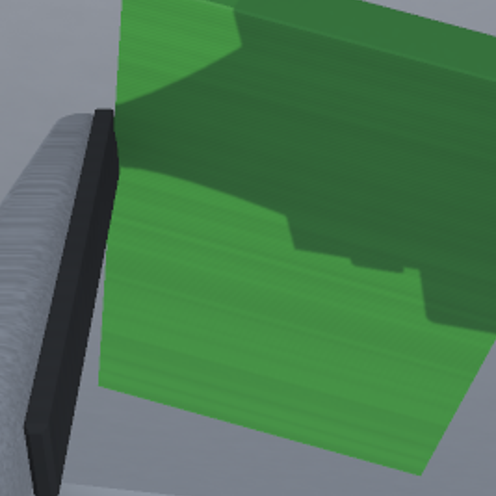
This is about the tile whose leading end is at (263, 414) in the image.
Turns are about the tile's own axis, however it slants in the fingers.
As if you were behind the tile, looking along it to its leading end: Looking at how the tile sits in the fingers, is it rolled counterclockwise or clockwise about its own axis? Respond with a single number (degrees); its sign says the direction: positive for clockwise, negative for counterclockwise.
13
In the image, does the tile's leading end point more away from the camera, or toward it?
away
